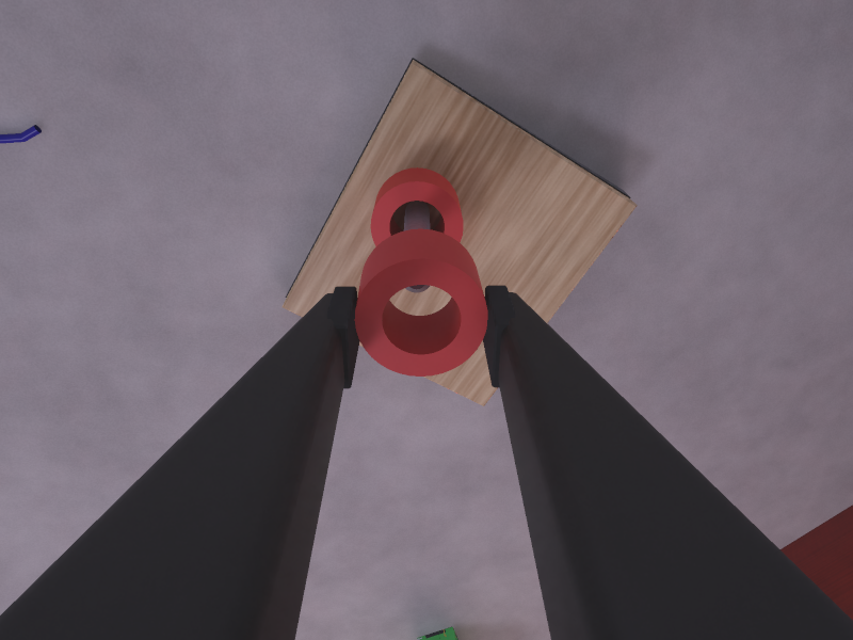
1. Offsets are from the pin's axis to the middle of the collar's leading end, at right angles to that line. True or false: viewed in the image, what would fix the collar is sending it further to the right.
False

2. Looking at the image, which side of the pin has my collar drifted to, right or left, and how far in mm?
Right, 1.0 mm

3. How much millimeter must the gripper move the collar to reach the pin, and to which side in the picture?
1.0 mm to the left
